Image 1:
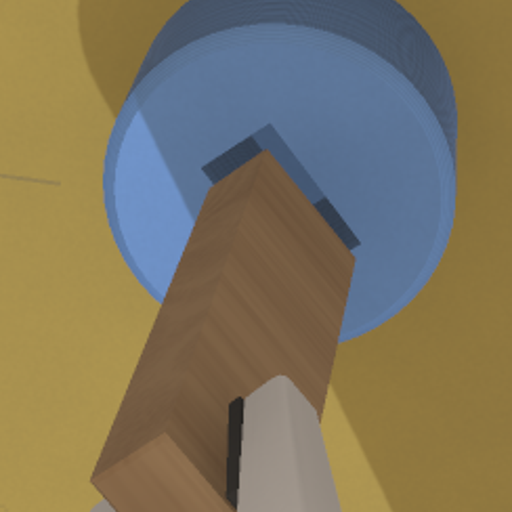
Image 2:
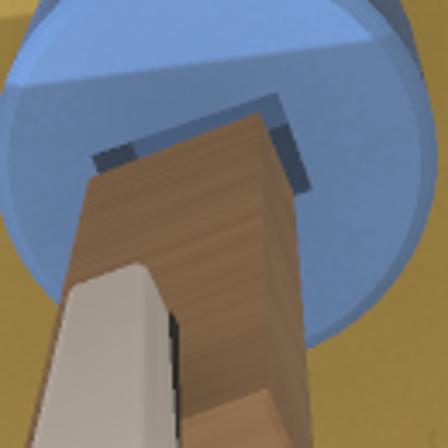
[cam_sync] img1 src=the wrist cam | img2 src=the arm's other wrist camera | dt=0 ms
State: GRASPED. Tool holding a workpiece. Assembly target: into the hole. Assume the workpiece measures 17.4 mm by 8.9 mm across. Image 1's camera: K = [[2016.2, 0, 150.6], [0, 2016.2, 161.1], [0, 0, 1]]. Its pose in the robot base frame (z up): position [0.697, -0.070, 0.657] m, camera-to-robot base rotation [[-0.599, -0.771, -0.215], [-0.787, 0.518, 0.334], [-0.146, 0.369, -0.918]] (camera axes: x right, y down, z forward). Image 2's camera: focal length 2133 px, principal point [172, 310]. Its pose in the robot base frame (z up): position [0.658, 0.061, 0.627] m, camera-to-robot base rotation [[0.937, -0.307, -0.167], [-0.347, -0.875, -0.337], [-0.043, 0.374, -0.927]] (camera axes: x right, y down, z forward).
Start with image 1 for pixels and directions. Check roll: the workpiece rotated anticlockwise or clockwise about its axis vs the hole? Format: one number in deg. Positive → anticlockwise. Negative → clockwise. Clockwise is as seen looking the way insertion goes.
2
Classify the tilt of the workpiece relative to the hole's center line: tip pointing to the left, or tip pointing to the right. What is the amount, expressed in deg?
2° right
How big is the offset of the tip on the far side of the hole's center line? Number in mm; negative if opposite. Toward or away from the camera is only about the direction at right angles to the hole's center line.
0.7
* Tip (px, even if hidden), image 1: [283, 221]
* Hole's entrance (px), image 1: [281, 205]
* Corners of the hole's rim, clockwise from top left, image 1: [200, 167], [270, 122], [361, 243], [291, 286]
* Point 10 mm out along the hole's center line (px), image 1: [273, 239]
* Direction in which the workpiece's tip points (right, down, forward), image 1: [0.18, -0.37, 0.91]
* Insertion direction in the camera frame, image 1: [0.15, -0.37, 0.92]
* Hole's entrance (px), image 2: [201, 172]
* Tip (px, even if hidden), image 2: [191, 185]
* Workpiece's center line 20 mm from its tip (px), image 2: [186, 252]
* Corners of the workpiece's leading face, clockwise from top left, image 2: [96, 179], [256, 116], [287, 191], [128, 252]
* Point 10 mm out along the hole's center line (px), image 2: [198, 206]
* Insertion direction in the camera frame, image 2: [0.04, -0.37, 0.93]
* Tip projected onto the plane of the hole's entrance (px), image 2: [192, 175]
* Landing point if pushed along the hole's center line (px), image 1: [285, 211]
